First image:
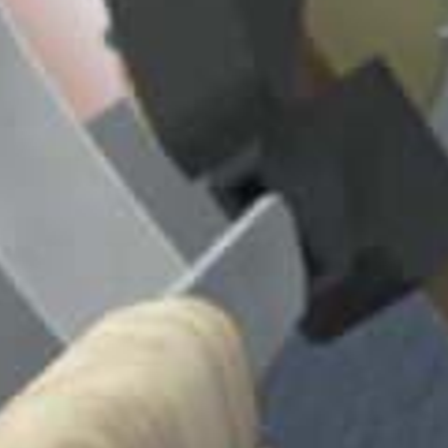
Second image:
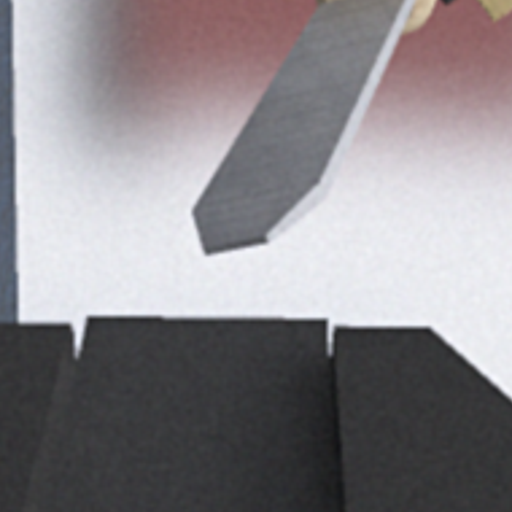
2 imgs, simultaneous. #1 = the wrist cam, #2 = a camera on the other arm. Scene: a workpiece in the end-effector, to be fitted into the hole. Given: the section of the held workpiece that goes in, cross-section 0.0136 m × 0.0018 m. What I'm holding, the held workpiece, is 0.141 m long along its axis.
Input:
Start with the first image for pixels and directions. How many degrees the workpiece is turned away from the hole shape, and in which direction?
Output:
20.9° clockwise
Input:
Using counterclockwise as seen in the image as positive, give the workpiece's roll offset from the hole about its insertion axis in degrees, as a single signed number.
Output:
-20.9
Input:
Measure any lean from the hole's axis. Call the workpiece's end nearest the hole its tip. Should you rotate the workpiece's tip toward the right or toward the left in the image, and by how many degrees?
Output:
Toward the left, 8.6°
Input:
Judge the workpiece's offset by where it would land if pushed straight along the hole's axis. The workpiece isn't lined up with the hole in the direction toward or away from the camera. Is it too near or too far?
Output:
Too near
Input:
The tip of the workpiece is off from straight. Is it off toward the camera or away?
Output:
away
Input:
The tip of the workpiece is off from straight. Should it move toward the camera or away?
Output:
toward
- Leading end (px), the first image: (293, 242)
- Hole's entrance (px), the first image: (279, 235)
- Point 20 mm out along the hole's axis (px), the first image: (279, 297)
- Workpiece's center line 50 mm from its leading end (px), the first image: (215, 339)
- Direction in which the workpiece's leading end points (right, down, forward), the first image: [0.25, -0.30, 0.92]
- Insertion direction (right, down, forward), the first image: [0.09, -0.47, 0.88]
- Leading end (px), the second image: (235, 245)
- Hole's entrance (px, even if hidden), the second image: (208, 353)
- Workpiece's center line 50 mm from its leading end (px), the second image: (342, 45)
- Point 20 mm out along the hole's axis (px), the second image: (217, 231)
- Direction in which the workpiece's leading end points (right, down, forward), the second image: [-0.22, 0.53, -0.82]
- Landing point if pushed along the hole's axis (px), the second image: (231, 320)
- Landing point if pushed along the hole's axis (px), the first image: (293, 207)
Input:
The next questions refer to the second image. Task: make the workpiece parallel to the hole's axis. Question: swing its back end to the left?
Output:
Yes
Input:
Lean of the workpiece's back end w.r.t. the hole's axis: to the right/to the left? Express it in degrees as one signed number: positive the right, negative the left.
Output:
13.7
